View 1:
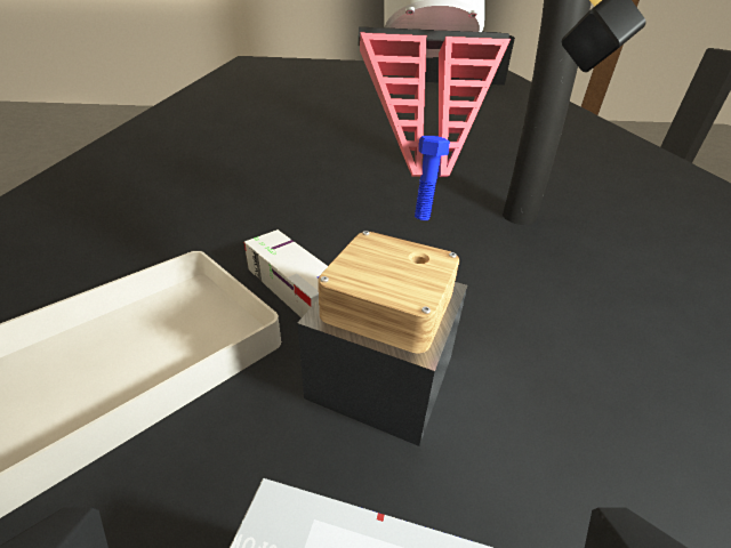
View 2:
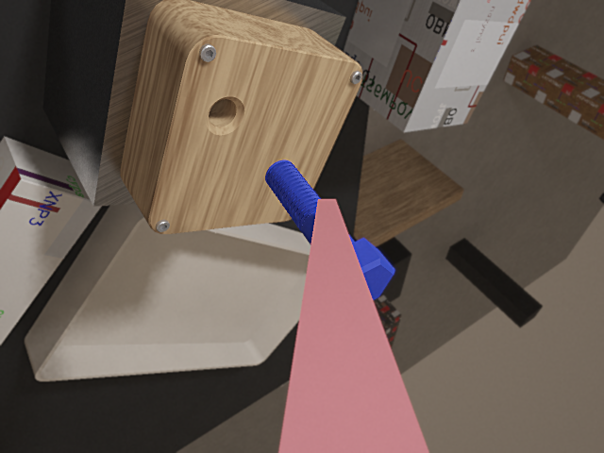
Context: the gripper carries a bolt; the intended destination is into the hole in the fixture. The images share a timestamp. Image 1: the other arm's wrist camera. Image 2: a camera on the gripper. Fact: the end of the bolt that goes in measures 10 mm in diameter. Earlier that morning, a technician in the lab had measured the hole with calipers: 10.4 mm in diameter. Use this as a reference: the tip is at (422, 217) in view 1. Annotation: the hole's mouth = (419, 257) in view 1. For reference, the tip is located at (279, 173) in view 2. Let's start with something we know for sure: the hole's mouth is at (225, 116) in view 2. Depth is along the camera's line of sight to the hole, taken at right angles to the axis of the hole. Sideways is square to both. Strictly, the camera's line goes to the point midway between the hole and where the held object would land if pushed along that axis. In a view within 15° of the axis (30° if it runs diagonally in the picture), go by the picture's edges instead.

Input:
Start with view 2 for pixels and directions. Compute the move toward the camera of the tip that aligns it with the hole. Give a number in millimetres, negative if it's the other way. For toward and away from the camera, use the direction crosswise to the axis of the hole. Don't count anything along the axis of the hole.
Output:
2.4
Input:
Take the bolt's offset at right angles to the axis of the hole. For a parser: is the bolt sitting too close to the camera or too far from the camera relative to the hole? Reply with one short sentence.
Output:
It is too far from the camera.
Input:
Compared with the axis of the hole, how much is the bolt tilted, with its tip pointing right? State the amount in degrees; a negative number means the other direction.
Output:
4
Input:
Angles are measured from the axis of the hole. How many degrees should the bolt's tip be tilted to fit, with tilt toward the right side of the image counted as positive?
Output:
-4°
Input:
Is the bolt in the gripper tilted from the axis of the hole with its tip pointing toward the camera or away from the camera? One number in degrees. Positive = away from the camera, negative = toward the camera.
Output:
6
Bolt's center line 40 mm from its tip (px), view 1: (432, 153)
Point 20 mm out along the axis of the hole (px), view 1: (422, 232)
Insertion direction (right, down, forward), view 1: [-0.04, 0.81, 0.58]
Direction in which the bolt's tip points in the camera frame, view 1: [-0.09, 0.87, 0.48]
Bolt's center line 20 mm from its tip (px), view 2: (310, 214)
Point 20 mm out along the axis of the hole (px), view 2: (255, 148)
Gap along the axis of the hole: 31.7 mm
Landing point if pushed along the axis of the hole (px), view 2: (230, 119)
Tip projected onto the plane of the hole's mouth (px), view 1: (416, 259)
